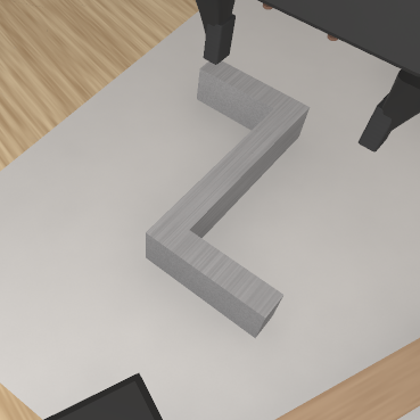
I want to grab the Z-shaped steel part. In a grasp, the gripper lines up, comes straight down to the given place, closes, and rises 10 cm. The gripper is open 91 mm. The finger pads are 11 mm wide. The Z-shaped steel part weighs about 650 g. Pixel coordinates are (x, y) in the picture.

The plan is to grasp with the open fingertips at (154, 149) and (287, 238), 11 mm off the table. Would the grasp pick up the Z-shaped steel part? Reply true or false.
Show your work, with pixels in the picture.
Way in: clear.
The fingers overlap it by 12 mm from their tips.
Width at the pads: 15 mm
Once gripped, the pads press on it head-on.
Weight: about 650 g
Center of mass: (232, 178), 12 mm horizontally from the middle of where it's gripped
The pads can hold that.
Answer: true
